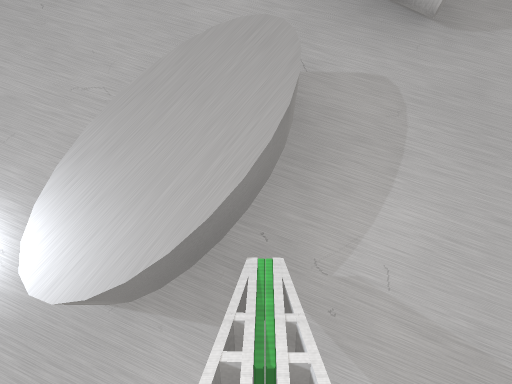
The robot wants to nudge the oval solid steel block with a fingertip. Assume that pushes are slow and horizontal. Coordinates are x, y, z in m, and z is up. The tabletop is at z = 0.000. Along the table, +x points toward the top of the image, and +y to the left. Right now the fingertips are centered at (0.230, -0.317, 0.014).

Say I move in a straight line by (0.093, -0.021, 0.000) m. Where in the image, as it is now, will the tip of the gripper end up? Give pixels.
(310, 58)

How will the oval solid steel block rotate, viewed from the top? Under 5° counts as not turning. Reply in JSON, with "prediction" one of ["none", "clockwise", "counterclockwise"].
{"prediction": "none"}

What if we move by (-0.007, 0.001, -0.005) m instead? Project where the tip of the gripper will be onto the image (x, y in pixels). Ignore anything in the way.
(262, 293)
